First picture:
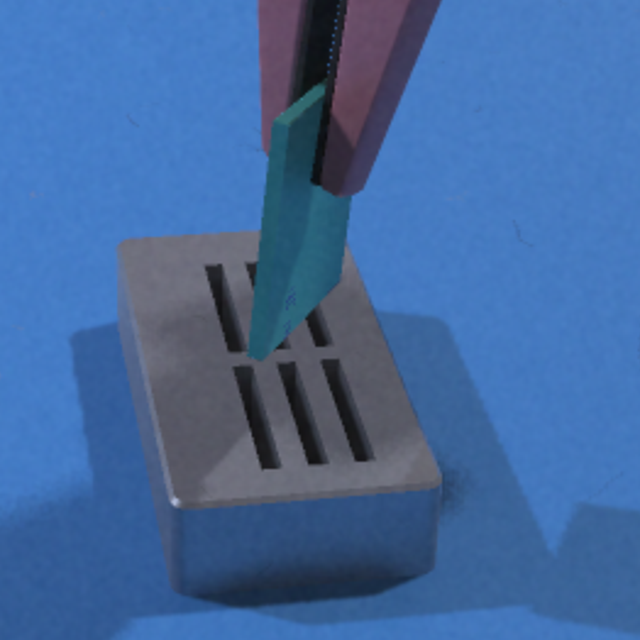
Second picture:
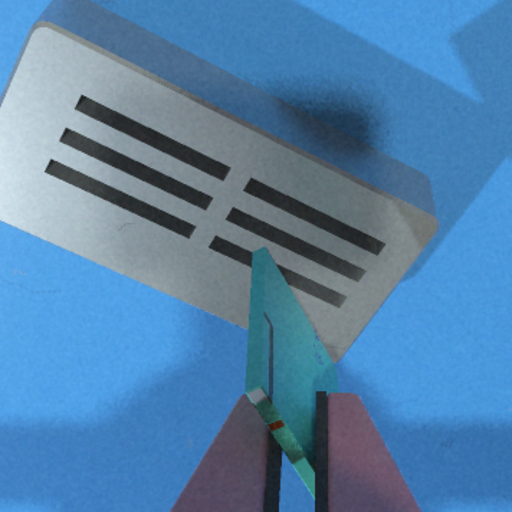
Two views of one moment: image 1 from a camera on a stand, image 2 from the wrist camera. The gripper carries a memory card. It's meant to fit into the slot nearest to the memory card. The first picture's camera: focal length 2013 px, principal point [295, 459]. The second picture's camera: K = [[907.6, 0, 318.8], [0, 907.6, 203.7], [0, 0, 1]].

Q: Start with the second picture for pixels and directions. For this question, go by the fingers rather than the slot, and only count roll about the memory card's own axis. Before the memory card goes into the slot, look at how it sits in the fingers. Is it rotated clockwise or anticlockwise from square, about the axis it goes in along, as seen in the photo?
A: It's rotated anticlockwise from square.

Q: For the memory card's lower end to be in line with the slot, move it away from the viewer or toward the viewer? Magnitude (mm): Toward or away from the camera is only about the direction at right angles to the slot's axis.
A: 1.8 mm toward

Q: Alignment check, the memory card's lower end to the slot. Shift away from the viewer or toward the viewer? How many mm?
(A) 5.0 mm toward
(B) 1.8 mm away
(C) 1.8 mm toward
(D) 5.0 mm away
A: C

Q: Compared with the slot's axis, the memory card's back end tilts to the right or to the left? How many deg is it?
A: 2° right

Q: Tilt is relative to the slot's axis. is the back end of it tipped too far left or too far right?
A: right

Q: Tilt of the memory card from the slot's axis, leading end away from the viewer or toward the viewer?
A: Away

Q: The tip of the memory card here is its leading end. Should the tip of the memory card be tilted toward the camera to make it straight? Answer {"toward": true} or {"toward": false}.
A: {"toward": true}

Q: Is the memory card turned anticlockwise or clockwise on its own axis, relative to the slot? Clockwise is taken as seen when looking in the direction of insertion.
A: Clockwise

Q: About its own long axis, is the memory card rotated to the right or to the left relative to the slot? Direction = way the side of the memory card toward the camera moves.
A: Right
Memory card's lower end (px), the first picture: [295, 319]
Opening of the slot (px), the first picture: [301, 411]
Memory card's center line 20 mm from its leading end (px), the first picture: [312, 178]
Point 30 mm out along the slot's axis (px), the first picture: [308, 211]
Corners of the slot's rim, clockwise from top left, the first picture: [276, 363], [295, 361], [329, 464], [308, 465]
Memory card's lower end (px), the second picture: [296, 311]
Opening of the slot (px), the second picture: [297, 245]
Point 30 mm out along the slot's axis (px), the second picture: [292, 369]
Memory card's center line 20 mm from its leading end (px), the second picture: [298, 397]
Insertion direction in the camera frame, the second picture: [0.00, -0.51, 0.86]
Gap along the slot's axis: 15.1 mm
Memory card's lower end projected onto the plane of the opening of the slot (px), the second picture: [297, 254]
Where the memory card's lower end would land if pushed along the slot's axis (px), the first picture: [292, 416]

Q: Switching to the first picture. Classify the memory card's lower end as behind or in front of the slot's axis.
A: In front

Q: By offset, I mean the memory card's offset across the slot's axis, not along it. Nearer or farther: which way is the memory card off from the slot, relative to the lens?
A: Nearer
